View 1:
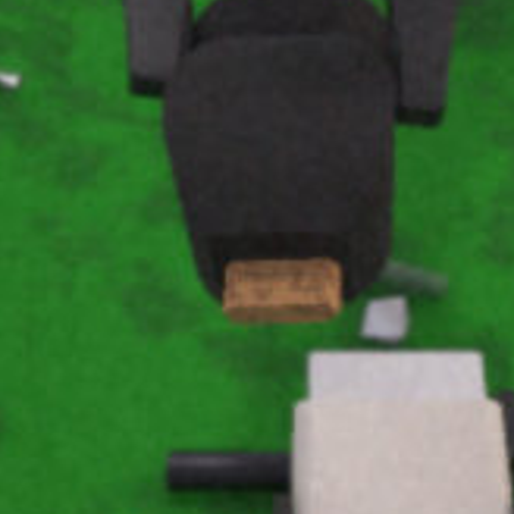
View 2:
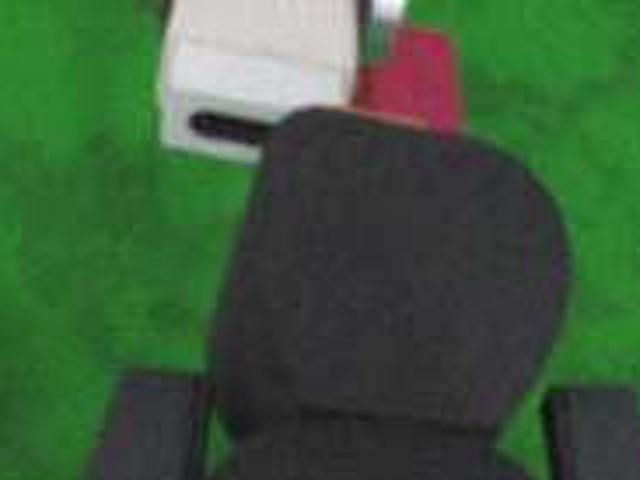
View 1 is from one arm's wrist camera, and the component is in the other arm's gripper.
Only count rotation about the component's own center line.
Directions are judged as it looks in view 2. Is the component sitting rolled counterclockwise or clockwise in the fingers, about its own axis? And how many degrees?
Clockwise, 11.0 deg
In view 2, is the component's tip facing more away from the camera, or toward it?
Away
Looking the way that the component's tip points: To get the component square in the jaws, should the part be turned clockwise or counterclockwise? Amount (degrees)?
Counterclockwise, 11.0 deg
